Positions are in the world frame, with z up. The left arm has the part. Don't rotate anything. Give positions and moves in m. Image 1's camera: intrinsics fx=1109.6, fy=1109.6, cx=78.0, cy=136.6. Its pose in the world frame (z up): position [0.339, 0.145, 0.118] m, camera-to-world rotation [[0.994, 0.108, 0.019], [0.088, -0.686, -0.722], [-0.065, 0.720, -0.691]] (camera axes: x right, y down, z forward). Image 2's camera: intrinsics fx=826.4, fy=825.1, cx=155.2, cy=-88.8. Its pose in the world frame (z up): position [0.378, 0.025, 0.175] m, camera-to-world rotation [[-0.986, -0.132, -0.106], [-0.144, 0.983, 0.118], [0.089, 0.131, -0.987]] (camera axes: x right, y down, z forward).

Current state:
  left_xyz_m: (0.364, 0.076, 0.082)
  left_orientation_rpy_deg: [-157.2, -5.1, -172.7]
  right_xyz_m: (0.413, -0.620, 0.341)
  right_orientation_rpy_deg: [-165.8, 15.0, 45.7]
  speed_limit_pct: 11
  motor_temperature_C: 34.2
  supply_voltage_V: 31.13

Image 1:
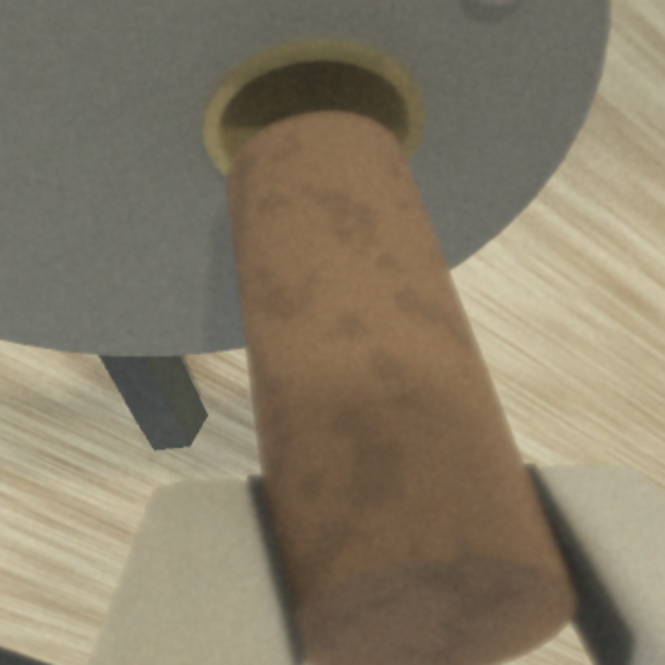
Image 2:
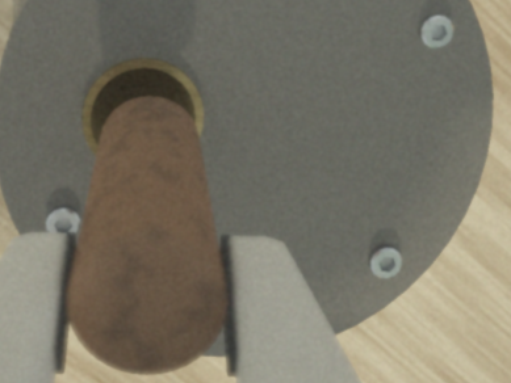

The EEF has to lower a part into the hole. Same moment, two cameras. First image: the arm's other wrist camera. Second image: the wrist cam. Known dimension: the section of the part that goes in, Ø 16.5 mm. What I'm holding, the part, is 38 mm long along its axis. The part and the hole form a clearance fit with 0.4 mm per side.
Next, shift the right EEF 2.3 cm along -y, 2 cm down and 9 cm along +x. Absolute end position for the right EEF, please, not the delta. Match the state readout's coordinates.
(0.503, -0.643, 0.321)
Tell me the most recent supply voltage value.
31.13 V
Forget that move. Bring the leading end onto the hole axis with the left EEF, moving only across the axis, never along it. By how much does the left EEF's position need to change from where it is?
(0.001, -0.001, 0.000)
